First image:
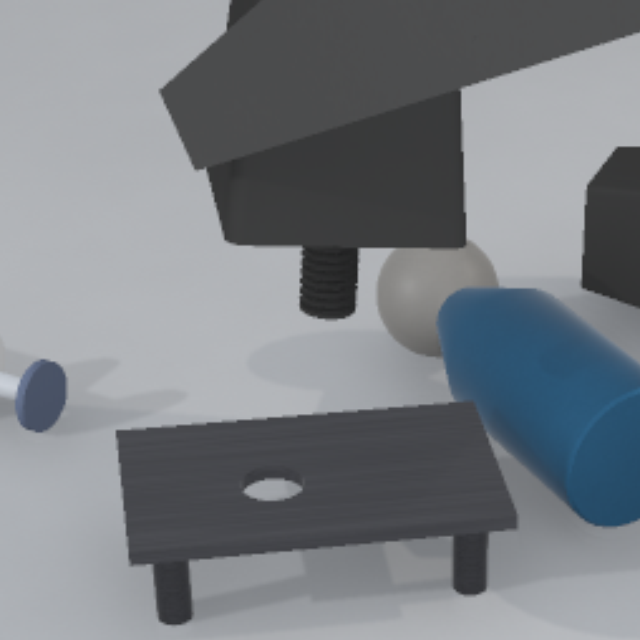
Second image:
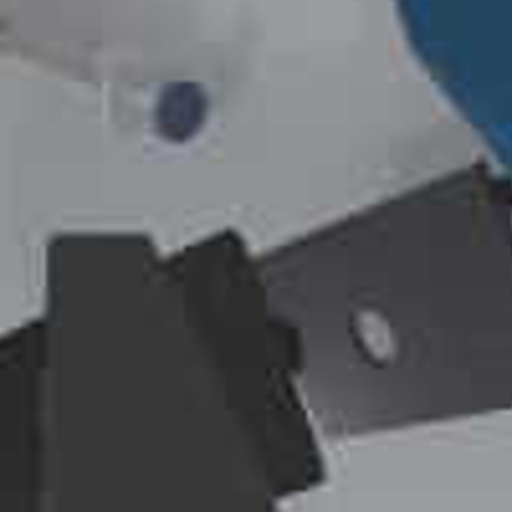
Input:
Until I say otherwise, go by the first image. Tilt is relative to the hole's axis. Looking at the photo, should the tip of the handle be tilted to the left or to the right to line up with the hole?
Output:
To the right.
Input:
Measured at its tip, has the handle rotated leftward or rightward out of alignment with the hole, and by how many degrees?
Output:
Leftward, 4.6°
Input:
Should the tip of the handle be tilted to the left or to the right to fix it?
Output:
The tip should be tilted to the right.
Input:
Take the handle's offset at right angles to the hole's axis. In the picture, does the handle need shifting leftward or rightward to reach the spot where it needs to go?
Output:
It needs shifting leftward.
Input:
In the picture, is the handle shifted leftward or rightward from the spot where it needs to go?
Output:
It's shifted rightward.
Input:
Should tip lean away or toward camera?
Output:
away
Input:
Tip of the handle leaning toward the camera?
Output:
Yes
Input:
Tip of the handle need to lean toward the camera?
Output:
No
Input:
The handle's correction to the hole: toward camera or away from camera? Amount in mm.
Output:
Toward camera, 7 mm.
